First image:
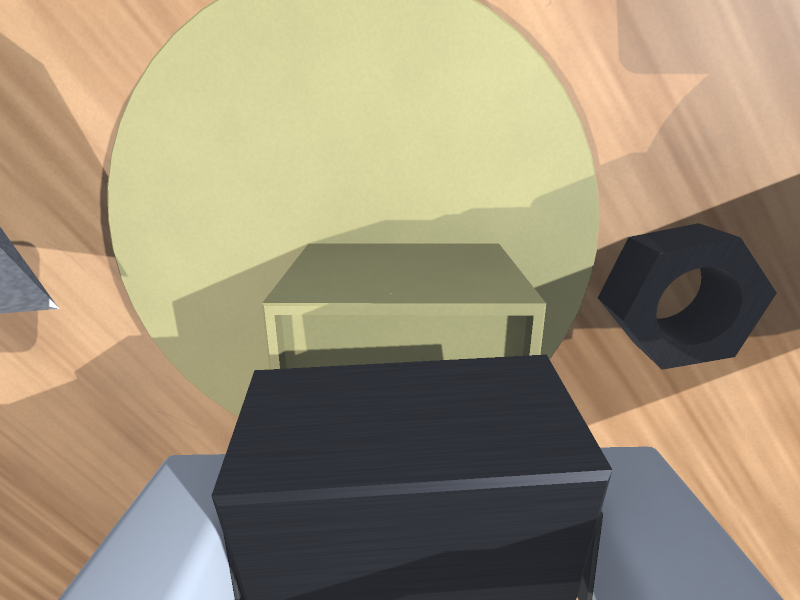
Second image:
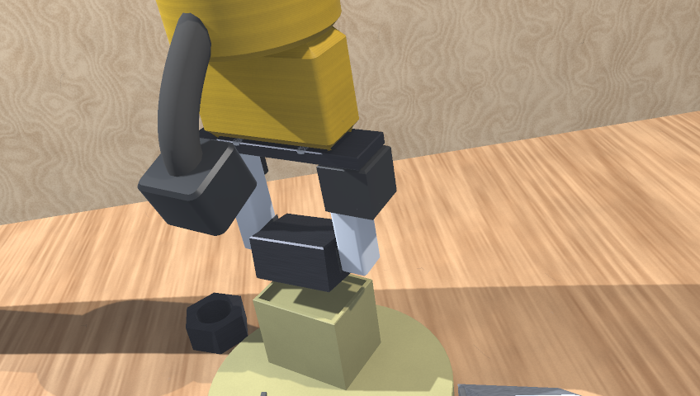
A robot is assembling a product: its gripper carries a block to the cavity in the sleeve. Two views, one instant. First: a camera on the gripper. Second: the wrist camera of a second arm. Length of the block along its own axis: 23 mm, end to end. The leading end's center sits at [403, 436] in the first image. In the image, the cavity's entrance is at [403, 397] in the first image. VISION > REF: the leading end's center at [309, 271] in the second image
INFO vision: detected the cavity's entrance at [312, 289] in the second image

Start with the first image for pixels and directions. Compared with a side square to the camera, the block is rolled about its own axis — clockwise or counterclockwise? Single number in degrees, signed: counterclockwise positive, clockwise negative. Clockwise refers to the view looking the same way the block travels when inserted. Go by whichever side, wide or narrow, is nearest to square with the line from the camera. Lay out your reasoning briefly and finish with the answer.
Across its leading end, its midline runs from [276, 444] to [528, 428]
Square to the camera, that would run from [277, 448] to [529, 423]
So it's rolled about 3° clockwise
Final answer: -3

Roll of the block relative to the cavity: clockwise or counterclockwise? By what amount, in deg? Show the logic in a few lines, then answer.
Across its leading end, its midline runs from [276, 444] to [528, 428]
Matched to the cavity, that would run from [275, 441] to [528, 431]
So it's rolled about 1° counterclockwise
Final answer: 1° counterclockwise

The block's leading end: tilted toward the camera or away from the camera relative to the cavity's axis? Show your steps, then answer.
If it were straight, the block would be seen about 37° from end-on
It's seen about 45° from end-on
Its tail end leans 45 - 37 = 8° away from the camera, so its leading end points toward the camera
Final answer: toward

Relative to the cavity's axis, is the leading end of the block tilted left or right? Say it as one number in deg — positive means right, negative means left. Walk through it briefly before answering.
Leading end at [403, 436]
20 mm back along its center line: [414, 553]
If it were straight, that would be at [404, 538]
The difference has a component of 10.7 px right
At about 8.09 px/mm, that's 10.7 / 8.09 = 1.3 mm
Its tail end leans asin(1.3 / 20) = 4° that way, so its leading end points left
Final answer: -4

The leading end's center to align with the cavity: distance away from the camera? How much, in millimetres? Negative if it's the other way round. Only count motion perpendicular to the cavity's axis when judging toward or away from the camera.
-0.6
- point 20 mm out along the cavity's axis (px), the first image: [403, 473]
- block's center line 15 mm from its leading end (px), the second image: [305, 243]
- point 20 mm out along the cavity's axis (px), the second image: [306, 256]
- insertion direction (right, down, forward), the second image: [0.13, 0.86, 0.49]
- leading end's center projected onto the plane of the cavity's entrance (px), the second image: [313, 288]
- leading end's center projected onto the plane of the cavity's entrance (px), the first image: [403, 399]

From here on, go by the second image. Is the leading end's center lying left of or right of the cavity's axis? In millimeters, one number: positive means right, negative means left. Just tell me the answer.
+0.4
